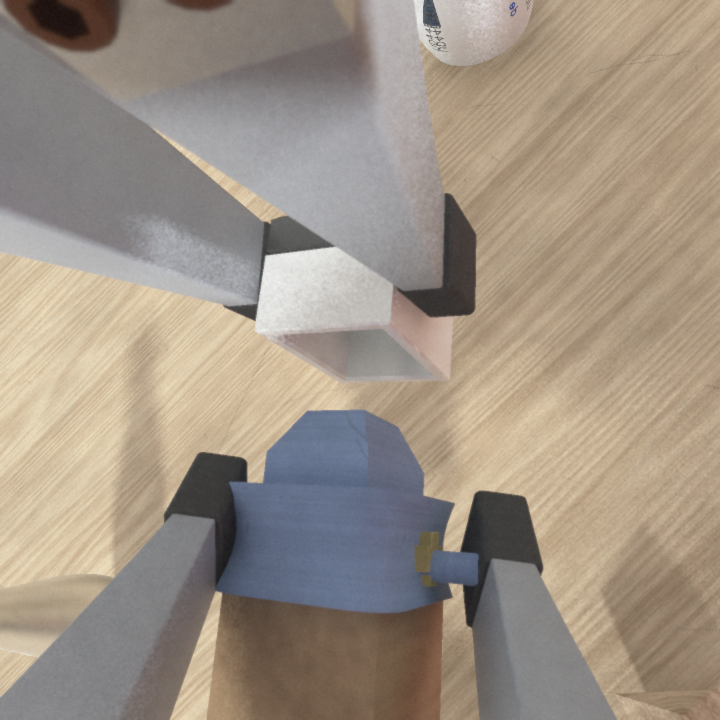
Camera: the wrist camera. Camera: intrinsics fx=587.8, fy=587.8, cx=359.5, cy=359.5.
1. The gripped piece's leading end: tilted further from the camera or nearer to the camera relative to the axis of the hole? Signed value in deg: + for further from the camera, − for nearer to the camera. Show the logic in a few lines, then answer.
Leading end at (354, 418)
50 mm back along its center line: (333, 708)
If it were straight, that would be at (326, 708)
The difference has a component of 0.8 px further from the camera
At about 1.69 px/mm, that's 0.8 / 1.69 = 0.5 mm
Its rear end leans asin(0.5 / 50) = 1° that way, so its leading end points nearer to the camera
So: -1
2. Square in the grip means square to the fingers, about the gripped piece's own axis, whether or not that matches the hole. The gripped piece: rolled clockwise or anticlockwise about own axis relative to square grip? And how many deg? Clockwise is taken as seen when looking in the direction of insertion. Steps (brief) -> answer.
Across its leading end, its midline runs from (328, 419) to (382, 418)
Square in the fingers, that would run from (324, 416) to (384, 421)
So it's rolled about 25° anticlockwise
So: Anticlockwise, 25 degrees
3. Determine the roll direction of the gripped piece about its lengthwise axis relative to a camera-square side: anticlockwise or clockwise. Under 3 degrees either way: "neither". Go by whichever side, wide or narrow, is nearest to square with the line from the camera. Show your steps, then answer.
Across its leading end, its midline runs from (328, 419) to (382, 418)
Square to the camera, that would run from (324, 416) to (384, 421)
So it's rolled about 25° anticlockwise
So: Anticlockwise
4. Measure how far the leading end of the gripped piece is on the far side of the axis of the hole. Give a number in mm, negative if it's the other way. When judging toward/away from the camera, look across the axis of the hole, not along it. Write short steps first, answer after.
Leading end at (354, 418), hole at (360, 358)
Gap along the axis ≈ 11.9 mm
Pushed straight in, it lands at (360, 360)
Its miss has a component of 1.4 px further from the camera
Scale that way ≈ 1.42 px/mm
Offset = 1.4 / 1.42 = 1.0 mm
So: 1.0
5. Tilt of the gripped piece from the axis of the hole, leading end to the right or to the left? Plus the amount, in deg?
Left, 1 degree
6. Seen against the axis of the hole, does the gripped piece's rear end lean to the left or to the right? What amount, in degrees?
Right, 1 degree
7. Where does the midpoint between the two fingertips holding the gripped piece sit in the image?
(356, 507)
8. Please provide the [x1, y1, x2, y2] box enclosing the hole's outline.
[276, 330, 432, 380]
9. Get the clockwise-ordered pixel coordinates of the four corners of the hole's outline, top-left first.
(276, 336), (380, 330), (432, 378), (345, 380)
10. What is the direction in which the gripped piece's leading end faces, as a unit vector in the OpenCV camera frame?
[0.07, -0.96, 0.27]
